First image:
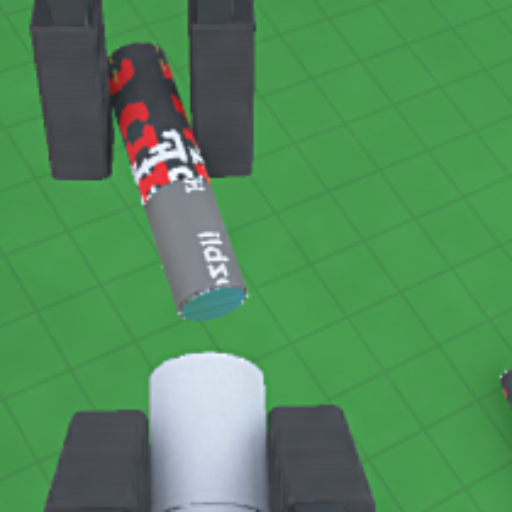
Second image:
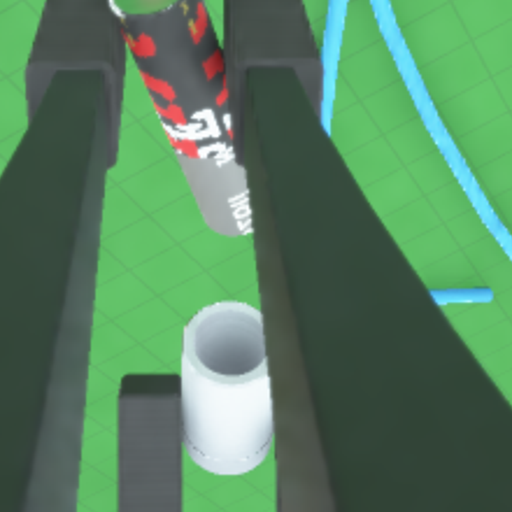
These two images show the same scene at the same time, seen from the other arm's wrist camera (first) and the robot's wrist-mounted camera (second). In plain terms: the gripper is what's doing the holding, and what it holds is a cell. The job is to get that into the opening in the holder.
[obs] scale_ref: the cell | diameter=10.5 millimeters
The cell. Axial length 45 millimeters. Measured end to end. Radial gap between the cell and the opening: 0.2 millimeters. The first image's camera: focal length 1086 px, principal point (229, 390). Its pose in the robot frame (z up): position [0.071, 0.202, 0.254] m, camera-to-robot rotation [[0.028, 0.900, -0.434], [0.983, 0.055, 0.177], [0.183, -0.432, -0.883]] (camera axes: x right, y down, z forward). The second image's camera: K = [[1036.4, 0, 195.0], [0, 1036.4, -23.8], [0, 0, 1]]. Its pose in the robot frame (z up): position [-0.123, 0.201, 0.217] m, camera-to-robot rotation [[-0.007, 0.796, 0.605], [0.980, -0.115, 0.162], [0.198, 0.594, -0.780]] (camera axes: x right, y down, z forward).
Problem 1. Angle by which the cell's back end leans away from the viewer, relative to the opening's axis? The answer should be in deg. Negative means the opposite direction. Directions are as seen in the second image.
-6
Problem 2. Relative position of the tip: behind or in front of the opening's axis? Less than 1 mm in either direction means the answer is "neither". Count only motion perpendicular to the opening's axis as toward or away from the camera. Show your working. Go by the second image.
The second image: tip at (238, 205), opening at (230, 341)
The first image: tip at (213, 304), opening at (206, 378)
Let g be the gap along the axis, d the offset away from the second image's camera, and s the offset to the right in the second image
s ≈ 0.3 mm
In the second image it looks 18.4 mm out along the axis: 0.56 g + 0.83 d = 18.4
In the first image it looks 10.5 mm out along the axis: 0.89 g - 0.45 d + 0.04 s = 10.5
Solving: g = 17.1 mm, d = 10.6 mm
So: behind
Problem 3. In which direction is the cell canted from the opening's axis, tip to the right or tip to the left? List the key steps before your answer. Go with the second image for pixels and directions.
Tip at (238, 205)
30 mm back along its center line: (182, 66)
If it were straight, that would be at (245, 45)
The difference has a component of 60.9 px to the left
At about 7.97 px/mm, that's 60.9 / 7.97 = 7.6 mm
Its back end leans asin(7.6 / 30) = 15° that way, so its tip points to the right
So: right
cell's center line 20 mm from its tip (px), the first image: (175, 189)
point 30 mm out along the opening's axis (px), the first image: (202, 187)
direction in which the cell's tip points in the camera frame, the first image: [0.29, 0.89, -0.35]
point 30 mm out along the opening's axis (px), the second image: (236, 202)
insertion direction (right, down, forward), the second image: [0.00, 0.80, 0.59]
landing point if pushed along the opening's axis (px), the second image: (235, 281)
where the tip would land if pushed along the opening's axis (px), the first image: (216, 413)
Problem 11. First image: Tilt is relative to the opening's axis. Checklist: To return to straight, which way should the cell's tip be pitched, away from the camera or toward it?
The tip should be pitched 5° toward the camera.
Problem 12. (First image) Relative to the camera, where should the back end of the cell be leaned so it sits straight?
Away from the camera
